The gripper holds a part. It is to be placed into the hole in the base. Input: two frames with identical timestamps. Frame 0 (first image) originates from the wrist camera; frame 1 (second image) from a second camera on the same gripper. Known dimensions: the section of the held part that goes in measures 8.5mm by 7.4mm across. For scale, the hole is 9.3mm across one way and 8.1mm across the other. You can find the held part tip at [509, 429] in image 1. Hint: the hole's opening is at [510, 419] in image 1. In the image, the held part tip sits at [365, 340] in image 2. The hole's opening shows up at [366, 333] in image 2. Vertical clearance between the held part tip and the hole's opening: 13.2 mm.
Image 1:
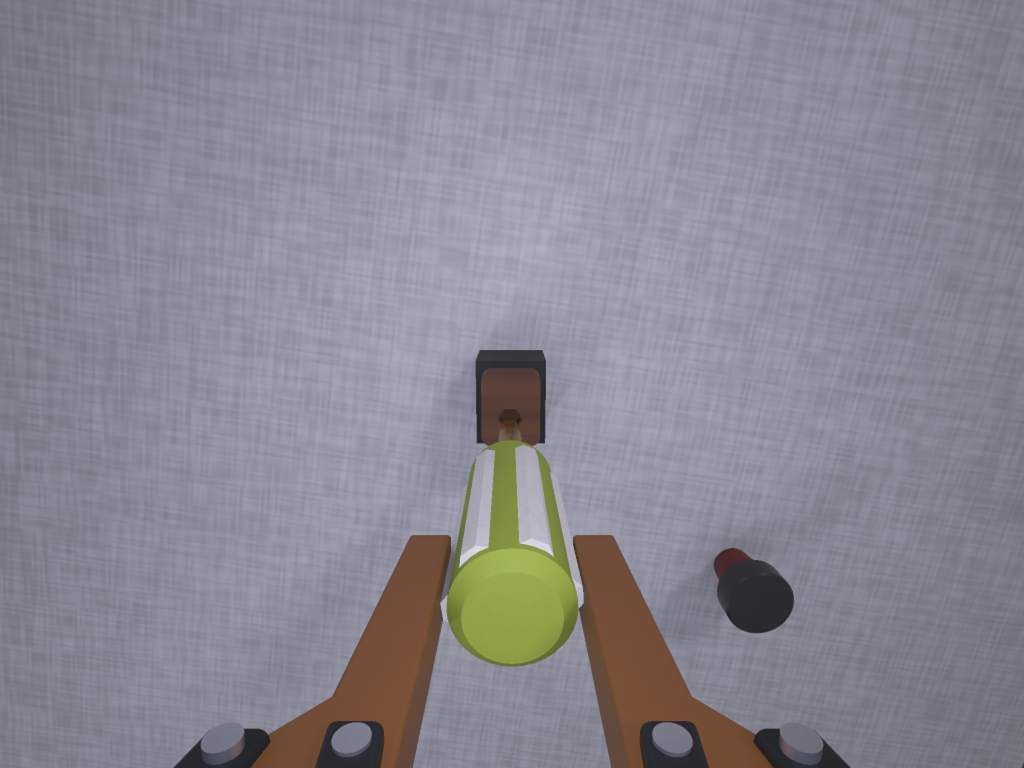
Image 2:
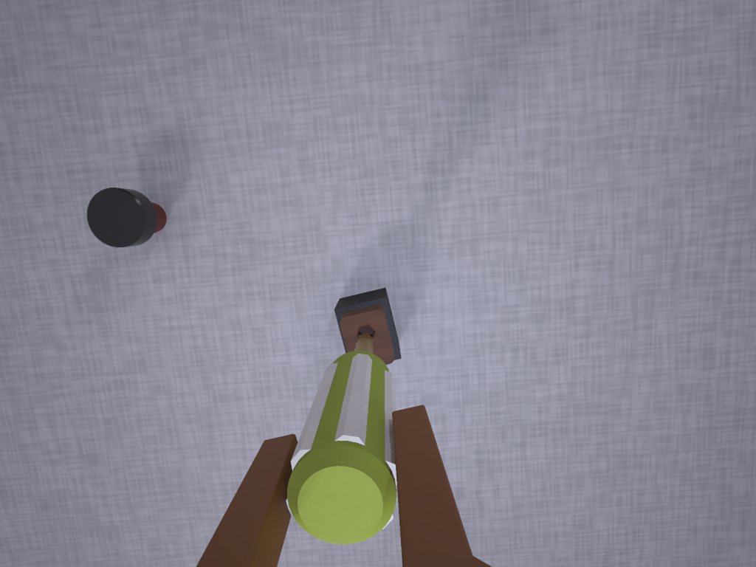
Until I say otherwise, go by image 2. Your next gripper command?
It's lined up and straight, so guide it straight in.
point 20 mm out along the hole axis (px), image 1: [509, 434]
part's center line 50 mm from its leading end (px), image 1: [510, 476]
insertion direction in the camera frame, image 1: [0.00, -0.21, 0.98]
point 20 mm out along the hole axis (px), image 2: [364, 344]
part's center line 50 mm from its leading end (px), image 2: [359, 379]
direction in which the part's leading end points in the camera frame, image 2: [0.01, -0.16, 0.99]
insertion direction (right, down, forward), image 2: [0.01, -0.16, 0.99]
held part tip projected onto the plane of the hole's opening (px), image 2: [366, 333]
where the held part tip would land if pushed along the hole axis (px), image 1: [509, 420]
